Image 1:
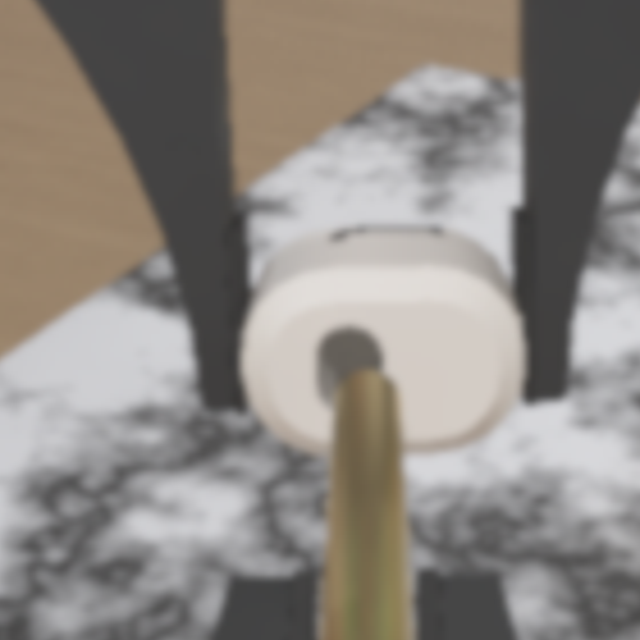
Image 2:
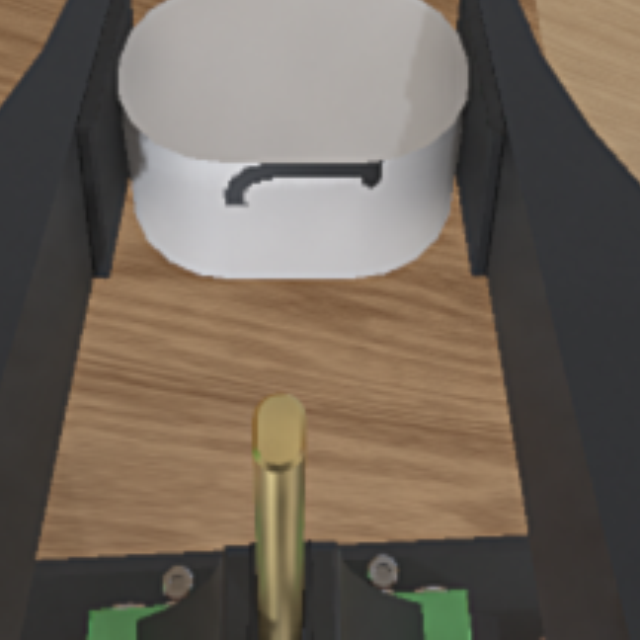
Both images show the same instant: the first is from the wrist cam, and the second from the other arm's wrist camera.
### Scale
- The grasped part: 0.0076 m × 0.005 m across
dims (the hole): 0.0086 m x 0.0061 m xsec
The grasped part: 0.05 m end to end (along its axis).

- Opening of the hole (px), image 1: (350, 371)
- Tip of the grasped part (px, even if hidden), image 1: (368, 416)
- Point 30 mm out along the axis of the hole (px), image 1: (345, 511)
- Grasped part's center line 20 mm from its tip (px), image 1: (367, 532)
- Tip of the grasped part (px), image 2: (279, 429)
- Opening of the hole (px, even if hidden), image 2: (257, 200)
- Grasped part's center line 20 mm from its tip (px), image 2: (279, 521)
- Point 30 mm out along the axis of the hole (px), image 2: (262, 386)
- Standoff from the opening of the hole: 26.5 mm
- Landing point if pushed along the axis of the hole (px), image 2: (277, 264)
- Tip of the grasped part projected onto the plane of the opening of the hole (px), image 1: (368, 305)

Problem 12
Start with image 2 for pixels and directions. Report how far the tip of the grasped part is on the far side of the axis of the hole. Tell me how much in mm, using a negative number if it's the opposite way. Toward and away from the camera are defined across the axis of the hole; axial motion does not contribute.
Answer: -6.2

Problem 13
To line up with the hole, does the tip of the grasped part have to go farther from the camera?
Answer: Yes

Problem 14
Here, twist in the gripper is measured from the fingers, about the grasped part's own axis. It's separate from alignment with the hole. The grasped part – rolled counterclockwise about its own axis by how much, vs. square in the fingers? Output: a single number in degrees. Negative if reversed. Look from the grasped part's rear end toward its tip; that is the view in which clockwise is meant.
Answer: 1
